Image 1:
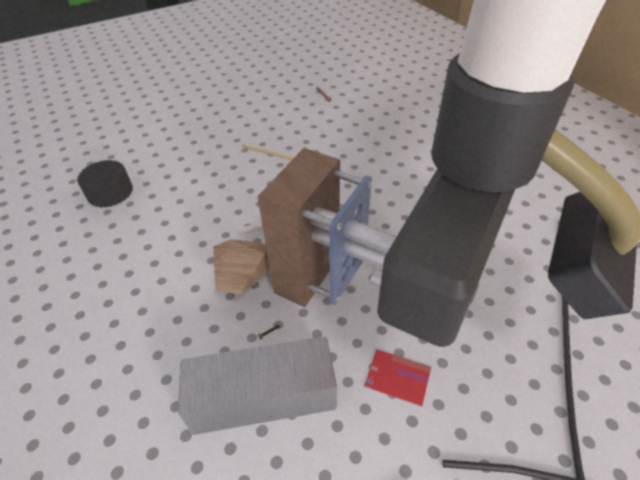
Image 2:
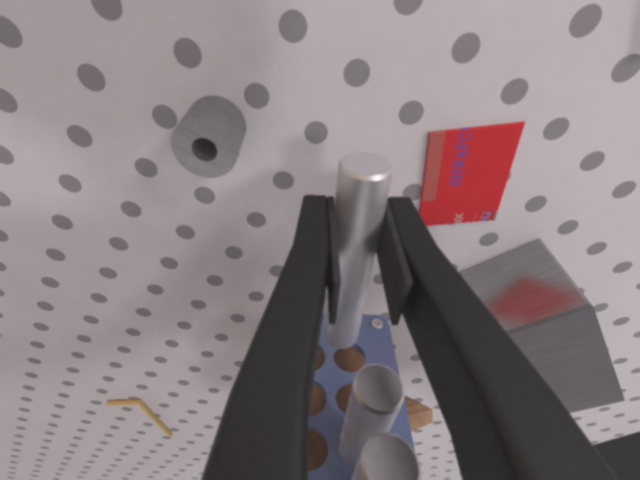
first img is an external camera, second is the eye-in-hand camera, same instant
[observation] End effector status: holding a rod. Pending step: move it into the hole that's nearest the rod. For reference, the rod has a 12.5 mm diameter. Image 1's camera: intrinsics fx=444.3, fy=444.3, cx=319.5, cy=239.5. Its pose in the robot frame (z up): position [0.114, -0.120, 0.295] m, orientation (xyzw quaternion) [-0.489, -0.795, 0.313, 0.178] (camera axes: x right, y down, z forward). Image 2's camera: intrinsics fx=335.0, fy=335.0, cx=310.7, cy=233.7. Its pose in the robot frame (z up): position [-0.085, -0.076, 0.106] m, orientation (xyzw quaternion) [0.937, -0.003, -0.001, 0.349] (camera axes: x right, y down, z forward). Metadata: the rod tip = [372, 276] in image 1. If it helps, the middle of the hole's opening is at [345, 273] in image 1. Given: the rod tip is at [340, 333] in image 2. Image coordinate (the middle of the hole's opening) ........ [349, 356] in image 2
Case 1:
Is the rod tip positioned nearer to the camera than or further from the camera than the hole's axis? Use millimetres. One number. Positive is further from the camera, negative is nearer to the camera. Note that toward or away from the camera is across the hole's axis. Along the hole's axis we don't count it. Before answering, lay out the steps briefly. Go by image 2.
Image 2: tip at [340, 333], hole at [349, 356]
Image 1: tip at [372, 276], hole at [345, 273]
Let g be the gap along the axis, d the offset away from image 2's camera, and s the offset to the right in image 2
s ≈ -4.8 mm
In image 2 it looks 6.8 mm out along the axis: 0.5 g + 0.87 d + 0.03 s = 6.8
In image 1 it looks 18.6 mm out along the axis: 0.96 g + 0.18 d - 0.2 s = 18.6
Solving: g = 18.9 mm, d = -2.9 mm
So: -2.9
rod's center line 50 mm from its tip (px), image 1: [439, 303]
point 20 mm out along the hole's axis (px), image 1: [370, 283]
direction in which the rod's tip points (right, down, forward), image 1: [-0.87, -0.35, 0.34]
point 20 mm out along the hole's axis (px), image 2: [355, 328]
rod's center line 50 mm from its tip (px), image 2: [356, 226]
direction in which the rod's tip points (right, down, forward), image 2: [-0.03, 0.76, 0.65]
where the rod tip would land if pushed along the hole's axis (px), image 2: [336, 360]
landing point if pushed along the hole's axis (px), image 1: [349, 266]
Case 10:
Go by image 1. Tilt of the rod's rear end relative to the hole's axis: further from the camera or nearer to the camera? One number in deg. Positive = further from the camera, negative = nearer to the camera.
0
